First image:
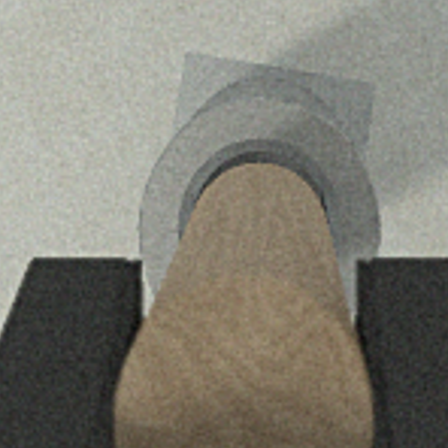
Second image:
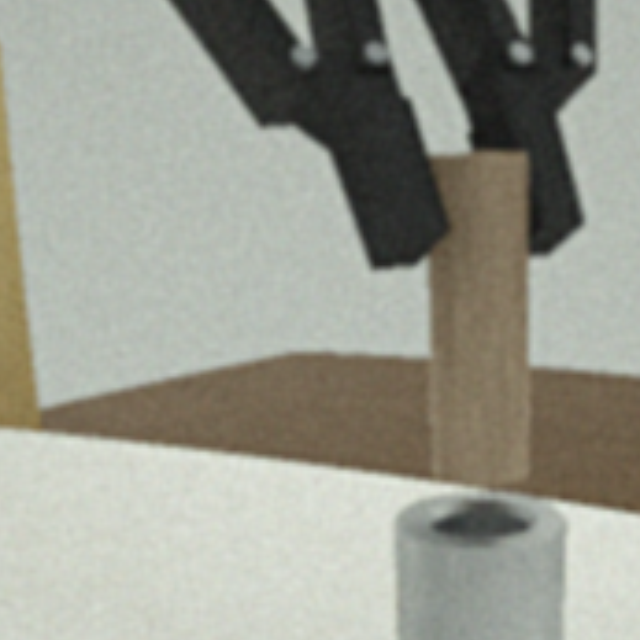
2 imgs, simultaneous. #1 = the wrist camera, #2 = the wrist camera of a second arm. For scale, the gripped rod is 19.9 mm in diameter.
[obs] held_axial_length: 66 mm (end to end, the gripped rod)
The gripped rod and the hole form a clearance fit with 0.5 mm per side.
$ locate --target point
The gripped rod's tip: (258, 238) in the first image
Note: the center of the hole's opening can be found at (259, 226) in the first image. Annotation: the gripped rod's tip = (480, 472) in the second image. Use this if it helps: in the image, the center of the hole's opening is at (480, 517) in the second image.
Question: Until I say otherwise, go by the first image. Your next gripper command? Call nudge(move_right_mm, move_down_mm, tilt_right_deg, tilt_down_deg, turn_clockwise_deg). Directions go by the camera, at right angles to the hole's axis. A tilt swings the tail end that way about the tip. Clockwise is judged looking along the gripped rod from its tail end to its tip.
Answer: nudge(0.0, 0.3, 0, 0, 0)
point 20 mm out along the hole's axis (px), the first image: (257, 256)
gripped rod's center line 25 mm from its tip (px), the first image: (254, 283)
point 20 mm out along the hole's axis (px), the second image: (479, 426)
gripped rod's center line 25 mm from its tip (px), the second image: (479, 354)
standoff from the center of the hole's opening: 10.2 mm
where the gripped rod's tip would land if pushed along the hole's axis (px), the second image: (481, 518)
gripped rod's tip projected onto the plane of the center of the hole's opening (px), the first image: (259, 224)
